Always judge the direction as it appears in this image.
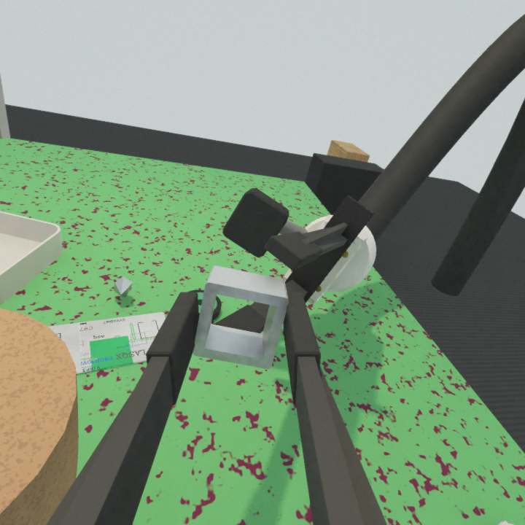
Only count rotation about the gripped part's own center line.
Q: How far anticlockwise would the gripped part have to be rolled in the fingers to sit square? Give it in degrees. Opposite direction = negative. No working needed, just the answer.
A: 12

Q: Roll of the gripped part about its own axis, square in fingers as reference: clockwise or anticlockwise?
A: Clockwise
